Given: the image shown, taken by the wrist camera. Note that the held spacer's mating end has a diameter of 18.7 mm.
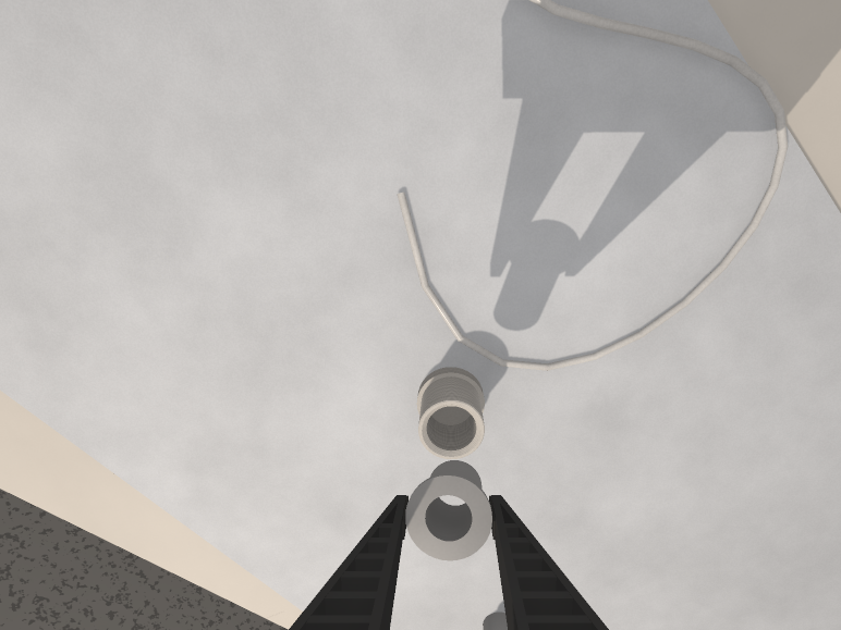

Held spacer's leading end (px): (455, 486)
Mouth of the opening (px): (451, 430)
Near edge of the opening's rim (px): (450, 408)
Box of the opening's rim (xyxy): [426, 408, 476, 452]
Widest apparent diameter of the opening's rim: 50 px
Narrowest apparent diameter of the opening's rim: 44 px
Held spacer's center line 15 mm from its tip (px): (452, 501)
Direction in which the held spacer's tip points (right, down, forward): [0.08, -0.06, 1.00]
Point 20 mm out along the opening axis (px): (452, 455)
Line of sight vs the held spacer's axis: 18°
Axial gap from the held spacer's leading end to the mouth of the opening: 38.4 mm
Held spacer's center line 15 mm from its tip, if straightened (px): (455, 513)
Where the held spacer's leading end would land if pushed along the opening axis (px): (453, 433)
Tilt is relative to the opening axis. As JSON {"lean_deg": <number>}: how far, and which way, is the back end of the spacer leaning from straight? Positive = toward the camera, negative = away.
{"lean_deg": 17}
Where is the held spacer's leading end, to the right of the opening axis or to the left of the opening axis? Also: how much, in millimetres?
0.7 mm right
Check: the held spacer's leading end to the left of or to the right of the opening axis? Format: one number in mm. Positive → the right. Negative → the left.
+0.7
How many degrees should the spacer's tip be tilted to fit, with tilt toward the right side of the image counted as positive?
-4°
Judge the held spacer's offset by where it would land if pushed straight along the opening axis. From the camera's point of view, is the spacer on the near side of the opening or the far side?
The far side.
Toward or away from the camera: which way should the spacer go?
Toward the camera
